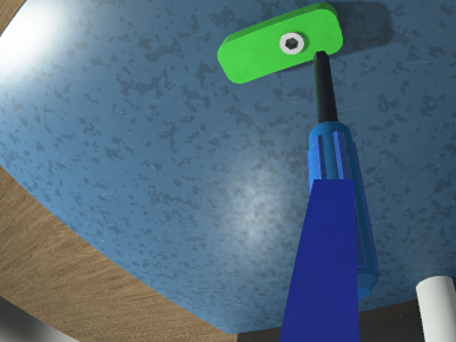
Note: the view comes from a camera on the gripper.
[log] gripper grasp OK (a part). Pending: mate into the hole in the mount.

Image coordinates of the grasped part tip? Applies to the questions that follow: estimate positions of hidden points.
[320, 56]
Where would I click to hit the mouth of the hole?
[291, 43]
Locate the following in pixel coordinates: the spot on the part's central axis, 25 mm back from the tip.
[323, 79]
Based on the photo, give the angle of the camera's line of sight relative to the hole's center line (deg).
22
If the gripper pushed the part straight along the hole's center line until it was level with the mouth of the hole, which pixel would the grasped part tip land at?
[321, 37]
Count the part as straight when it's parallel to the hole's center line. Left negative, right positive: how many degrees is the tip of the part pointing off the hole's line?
-4°
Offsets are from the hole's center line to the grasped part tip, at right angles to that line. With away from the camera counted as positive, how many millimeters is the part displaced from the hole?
-6.5 mm
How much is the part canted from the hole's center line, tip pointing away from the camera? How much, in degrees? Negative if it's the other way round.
-5
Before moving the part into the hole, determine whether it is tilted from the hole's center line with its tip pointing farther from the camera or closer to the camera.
Closer
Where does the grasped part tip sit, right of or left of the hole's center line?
Right
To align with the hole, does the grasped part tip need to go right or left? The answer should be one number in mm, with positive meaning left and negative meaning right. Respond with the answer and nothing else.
18.8
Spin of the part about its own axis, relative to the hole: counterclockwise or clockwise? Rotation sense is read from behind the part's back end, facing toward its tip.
Clockwise
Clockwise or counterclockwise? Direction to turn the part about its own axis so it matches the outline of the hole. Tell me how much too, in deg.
14° counterclockwise
